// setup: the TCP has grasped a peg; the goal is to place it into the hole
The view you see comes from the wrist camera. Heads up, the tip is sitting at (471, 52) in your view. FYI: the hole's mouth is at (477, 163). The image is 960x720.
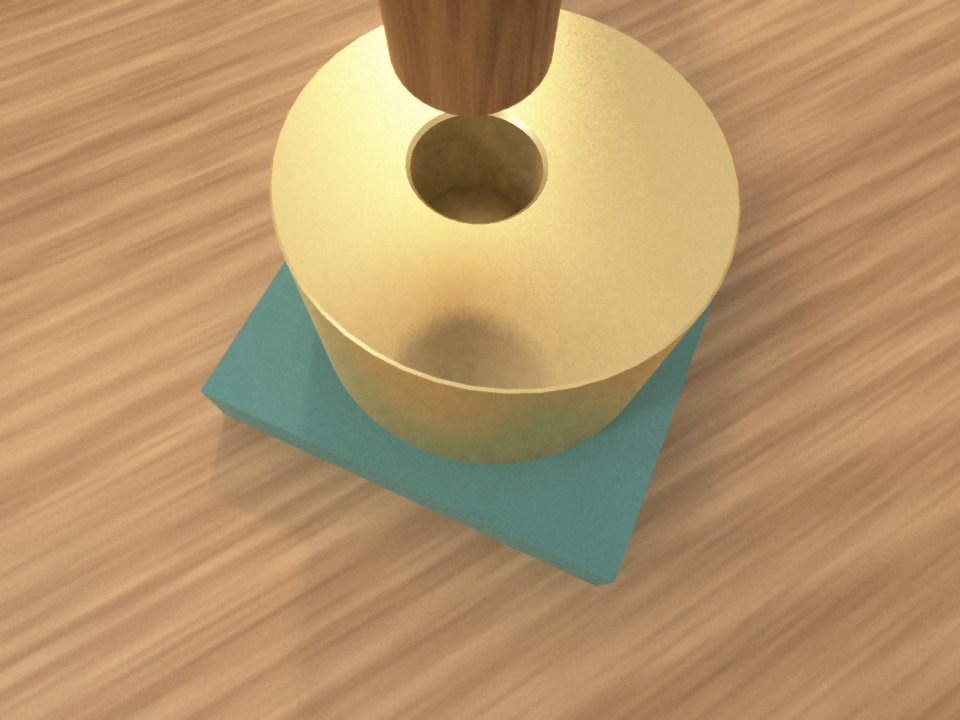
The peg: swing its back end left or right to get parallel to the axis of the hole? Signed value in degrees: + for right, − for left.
2
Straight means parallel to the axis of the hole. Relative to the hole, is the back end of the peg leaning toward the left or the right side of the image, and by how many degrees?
Toward the left side, 2 degrees
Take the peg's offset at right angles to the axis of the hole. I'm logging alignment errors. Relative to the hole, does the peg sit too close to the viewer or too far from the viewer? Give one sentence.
It sits too close to the viewer.
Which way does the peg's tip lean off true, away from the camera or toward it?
Away
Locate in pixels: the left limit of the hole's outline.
(410, 159)
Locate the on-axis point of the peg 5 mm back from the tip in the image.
(470, 27)
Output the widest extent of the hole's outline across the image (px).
134
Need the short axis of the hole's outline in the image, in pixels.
109
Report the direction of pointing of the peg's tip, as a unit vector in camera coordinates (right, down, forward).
[0.00, 0.23, 0.97]
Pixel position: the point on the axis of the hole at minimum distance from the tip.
(485, 35)
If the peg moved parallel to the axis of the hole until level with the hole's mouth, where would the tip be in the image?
(466, 177)
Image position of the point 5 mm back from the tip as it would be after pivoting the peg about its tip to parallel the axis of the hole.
(472, 23)
